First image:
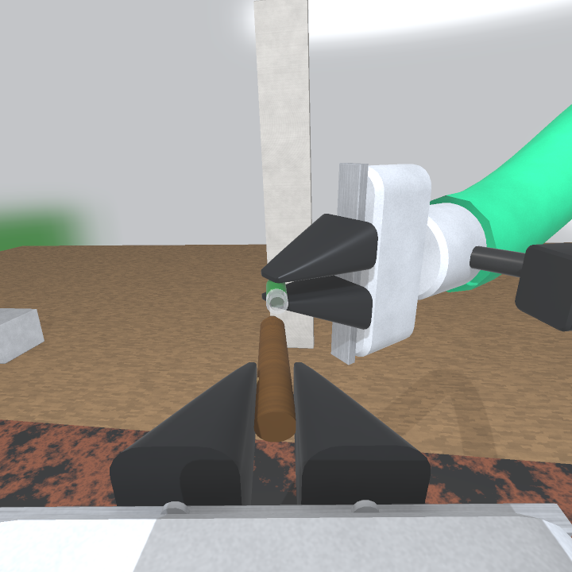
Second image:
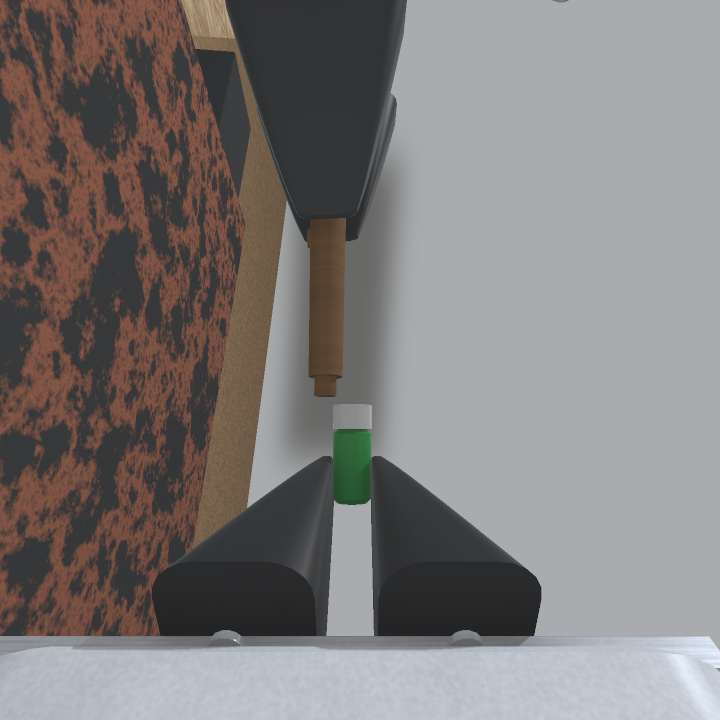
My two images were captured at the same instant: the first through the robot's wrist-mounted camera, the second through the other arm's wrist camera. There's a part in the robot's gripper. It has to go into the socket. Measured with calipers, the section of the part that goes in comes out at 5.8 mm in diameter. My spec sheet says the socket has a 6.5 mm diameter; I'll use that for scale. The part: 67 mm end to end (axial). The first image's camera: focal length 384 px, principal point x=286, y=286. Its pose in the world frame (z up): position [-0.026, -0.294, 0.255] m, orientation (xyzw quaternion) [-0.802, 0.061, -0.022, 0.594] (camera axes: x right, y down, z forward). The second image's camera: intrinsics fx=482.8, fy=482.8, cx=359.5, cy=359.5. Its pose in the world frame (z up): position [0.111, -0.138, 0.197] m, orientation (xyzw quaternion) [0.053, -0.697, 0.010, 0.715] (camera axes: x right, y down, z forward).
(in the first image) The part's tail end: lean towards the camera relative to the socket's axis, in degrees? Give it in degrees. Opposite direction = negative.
0
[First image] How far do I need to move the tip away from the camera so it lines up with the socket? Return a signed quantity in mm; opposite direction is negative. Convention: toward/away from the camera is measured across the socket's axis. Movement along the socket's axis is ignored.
-7.0
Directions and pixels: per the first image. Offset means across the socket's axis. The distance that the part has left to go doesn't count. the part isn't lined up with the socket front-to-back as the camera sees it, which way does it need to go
forward, toward the camera
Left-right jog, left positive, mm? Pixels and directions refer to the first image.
-2.6 mm
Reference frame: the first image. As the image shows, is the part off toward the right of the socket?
No
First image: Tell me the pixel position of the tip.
x=272, y=321
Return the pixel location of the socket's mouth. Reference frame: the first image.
x=277, y=303
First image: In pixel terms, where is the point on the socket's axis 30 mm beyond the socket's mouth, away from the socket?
x=279, y=336
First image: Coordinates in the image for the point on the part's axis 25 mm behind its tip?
x=273, y=350
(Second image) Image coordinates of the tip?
x=325, y=396
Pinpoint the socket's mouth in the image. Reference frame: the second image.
x=352, y=405
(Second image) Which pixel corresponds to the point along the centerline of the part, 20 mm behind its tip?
x=326, y=321
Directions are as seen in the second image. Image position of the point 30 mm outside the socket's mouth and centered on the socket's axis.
x=353, y=291
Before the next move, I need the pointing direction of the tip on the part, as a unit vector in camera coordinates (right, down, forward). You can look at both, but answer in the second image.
[-0.01, 0.99, -0.17]
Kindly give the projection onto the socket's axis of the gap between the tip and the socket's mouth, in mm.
2.5
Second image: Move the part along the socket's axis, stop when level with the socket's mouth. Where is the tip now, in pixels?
x=325, y=405
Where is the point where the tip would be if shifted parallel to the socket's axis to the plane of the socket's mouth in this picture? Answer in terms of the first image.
x=272, y=318
